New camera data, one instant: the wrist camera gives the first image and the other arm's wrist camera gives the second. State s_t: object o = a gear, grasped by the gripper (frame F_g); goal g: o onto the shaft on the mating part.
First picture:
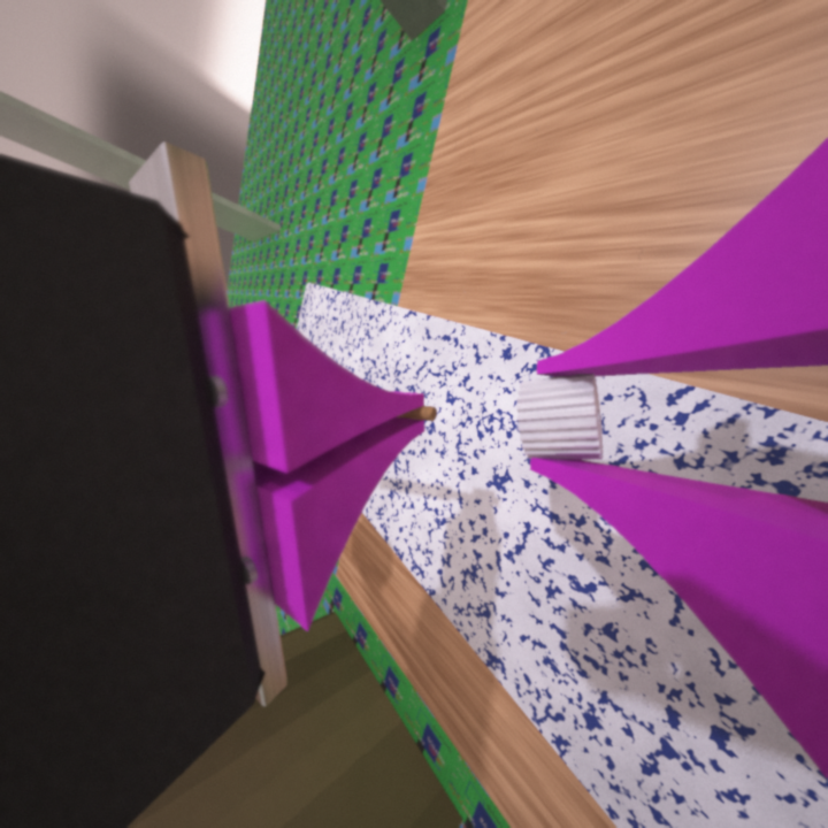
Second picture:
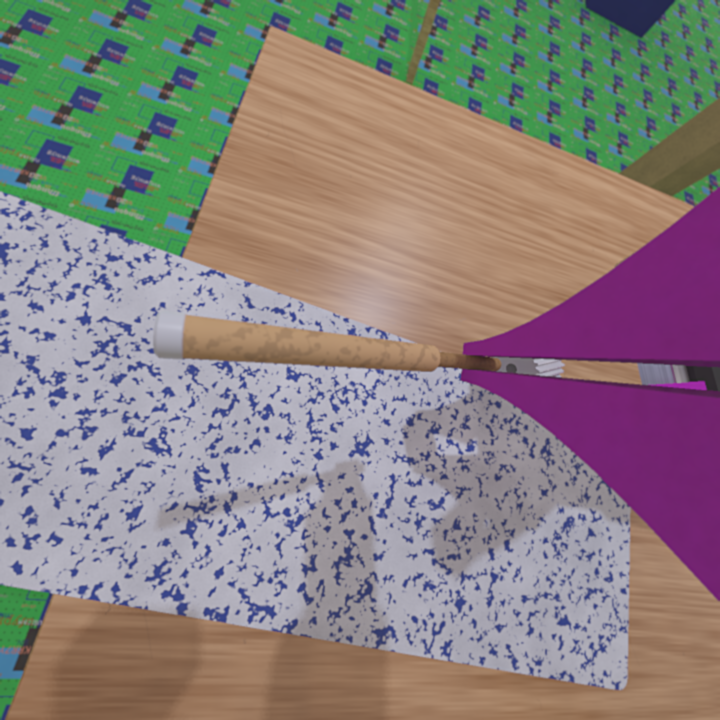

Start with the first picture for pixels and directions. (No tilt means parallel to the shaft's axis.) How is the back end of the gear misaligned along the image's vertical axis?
Tilted up
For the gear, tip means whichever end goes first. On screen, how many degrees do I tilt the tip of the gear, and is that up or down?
10.2°, up
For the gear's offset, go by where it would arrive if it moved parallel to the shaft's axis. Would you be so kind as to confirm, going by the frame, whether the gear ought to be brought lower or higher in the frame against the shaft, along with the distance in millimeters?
Lower, 1 mm
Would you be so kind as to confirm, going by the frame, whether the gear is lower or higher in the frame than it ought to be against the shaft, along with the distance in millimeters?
Higher, 1 mm
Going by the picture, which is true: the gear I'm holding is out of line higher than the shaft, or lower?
higher
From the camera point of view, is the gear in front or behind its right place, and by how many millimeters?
Behind, 11 mm
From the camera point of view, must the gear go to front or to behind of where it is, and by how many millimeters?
To front, 11 mm
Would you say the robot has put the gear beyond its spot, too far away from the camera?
Yes
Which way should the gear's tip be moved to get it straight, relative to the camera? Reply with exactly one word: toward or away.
toward
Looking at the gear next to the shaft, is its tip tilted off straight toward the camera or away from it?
Its tip is tilted off away from the camera.
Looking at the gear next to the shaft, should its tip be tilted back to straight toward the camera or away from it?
Its tip should be tilted back toward the camera.
